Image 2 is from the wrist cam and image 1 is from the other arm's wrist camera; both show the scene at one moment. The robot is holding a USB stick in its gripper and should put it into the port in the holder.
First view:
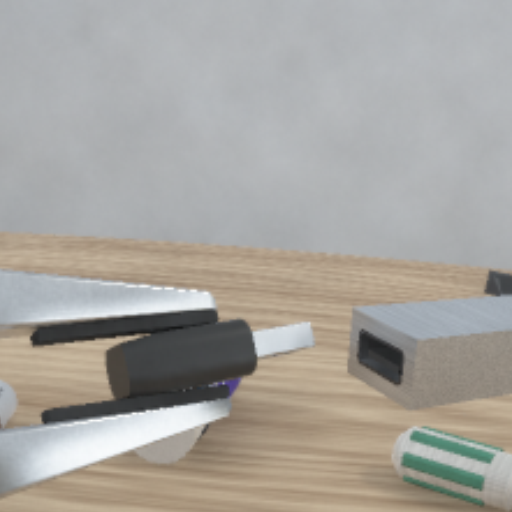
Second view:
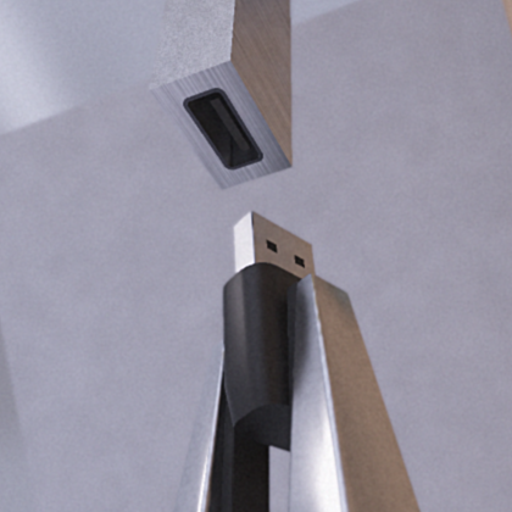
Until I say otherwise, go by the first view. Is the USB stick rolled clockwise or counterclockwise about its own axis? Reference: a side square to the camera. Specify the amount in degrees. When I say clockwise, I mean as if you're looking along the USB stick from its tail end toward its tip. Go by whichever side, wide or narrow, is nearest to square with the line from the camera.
counterclockwise, 3.3°
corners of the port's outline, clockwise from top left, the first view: (361, 331), (402, 353), (399, 383), (358, 359)
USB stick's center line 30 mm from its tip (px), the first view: (141, 368)
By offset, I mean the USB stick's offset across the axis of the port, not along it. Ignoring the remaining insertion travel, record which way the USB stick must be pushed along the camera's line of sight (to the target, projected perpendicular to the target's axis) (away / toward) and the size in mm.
Toward, 14.4 mm
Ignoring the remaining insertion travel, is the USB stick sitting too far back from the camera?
Yes.
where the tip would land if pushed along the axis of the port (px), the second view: (274, 200)
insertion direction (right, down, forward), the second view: [-0.07, -0.80, 0.60]
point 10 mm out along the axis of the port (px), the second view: (221, 178)
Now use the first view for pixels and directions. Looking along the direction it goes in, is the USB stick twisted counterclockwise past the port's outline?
Yes.
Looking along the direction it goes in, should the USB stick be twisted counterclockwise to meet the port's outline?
No.
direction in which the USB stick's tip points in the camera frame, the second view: [-0.14, -0.78, 0.61]
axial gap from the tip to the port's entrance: 7.6 mm
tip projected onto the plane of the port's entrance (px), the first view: (334, 334)
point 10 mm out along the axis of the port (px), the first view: (329, 362)
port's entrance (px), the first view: (379, 356)
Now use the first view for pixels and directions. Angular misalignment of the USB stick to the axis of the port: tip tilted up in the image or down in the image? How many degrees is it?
up, 4.3°
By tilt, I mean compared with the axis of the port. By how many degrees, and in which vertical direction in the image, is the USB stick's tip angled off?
4.3° up
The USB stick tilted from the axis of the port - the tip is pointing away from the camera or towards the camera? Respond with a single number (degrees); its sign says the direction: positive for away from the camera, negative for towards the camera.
-1.5
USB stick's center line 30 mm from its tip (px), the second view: (288, 401)
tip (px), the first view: (298, 338)
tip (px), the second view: (273, 235)
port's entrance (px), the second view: (224, 131)
